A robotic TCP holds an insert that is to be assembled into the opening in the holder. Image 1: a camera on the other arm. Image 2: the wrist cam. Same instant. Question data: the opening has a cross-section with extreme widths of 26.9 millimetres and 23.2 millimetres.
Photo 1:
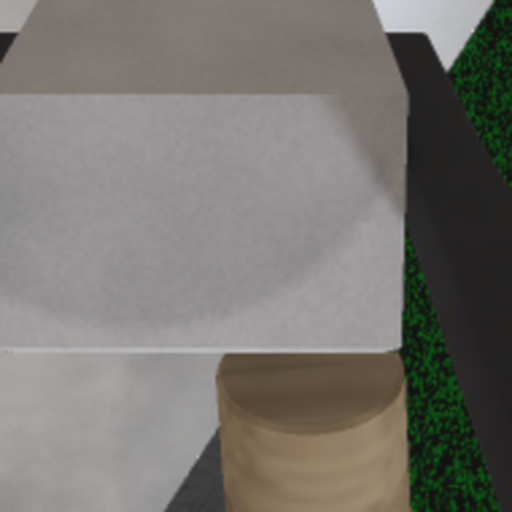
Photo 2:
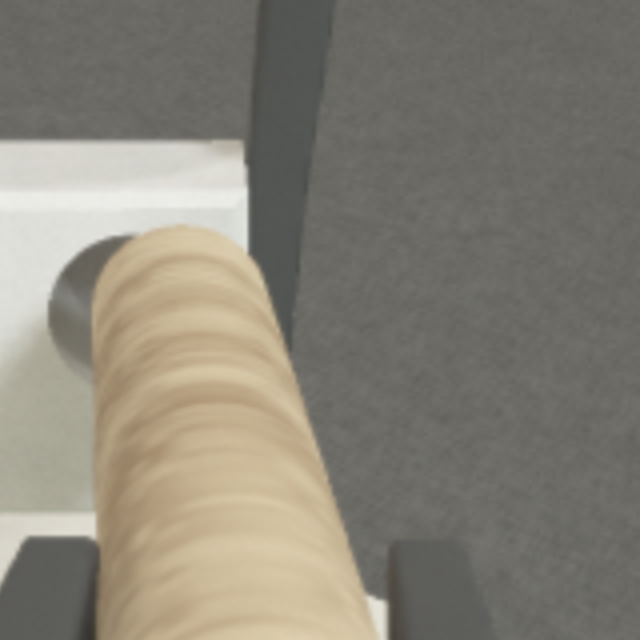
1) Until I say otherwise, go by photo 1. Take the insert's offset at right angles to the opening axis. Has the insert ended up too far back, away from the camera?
No
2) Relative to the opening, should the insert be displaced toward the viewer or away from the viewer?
Away from the viewer
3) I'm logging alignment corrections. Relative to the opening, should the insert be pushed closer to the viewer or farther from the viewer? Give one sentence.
It should be pushed farther from the viewer.
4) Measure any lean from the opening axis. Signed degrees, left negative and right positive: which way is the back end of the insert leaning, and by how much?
+4°
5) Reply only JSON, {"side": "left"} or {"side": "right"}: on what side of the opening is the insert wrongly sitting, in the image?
{"side": "right"}
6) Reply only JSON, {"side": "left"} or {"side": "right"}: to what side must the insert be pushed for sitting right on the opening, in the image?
{"side": "left"}
